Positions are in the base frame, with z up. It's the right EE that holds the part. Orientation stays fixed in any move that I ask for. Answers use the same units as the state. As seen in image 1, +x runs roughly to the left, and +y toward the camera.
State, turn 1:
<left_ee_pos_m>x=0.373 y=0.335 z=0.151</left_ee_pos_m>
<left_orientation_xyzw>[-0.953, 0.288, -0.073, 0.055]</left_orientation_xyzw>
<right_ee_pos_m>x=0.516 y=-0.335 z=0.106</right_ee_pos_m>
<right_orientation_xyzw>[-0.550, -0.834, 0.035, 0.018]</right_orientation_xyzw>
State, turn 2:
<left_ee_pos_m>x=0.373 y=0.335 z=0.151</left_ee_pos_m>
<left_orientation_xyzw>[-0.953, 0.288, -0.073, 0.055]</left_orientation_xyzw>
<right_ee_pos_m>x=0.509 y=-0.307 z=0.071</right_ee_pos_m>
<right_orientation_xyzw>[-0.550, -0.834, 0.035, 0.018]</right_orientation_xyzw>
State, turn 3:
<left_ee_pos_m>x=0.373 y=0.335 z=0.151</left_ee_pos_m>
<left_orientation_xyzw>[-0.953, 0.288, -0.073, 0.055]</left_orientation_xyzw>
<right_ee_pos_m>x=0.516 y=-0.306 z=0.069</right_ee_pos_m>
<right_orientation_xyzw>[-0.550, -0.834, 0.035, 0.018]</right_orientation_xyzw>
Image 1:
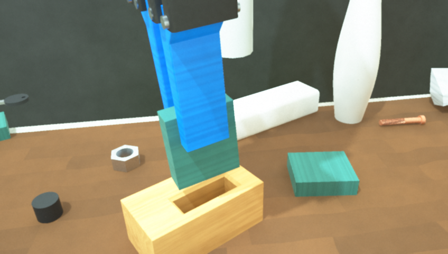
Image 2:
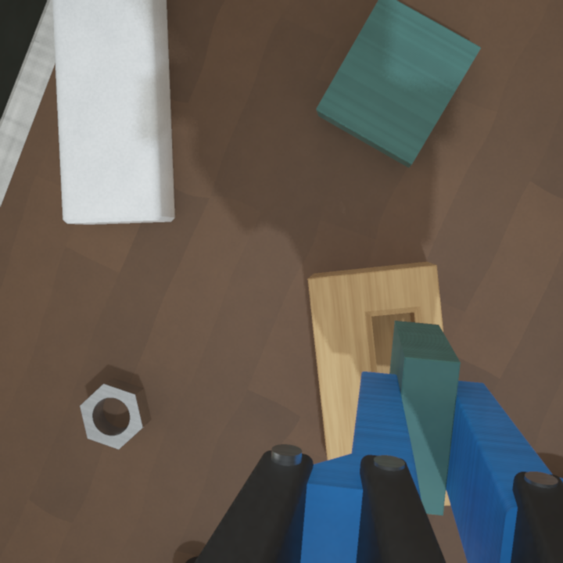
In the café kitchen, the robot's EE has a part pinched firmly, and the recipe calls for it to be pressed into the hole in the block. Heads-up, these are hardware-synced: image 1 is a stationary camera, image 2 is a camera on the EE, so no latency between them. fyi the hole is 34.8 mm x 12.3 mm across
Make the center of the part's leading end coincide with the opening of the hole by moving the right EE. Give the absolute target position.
x=0.517 y=-0.308 z=0.055
